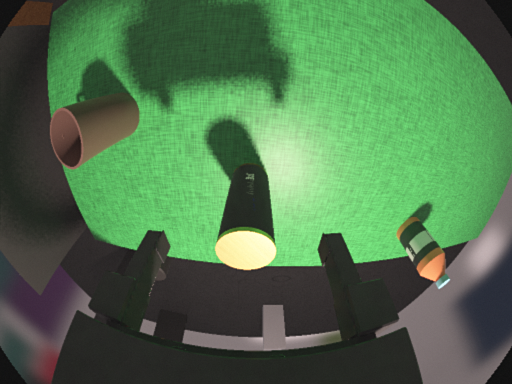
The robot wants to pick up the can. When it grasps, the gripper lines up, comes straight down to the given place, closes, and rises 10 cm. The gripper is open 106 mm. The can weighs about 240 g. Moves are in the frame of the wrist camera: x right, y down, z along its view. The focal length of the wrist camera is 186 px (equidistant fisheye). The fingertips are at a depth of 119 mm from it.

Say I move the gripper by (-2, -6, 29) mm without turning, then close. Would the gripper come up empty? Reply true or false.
true
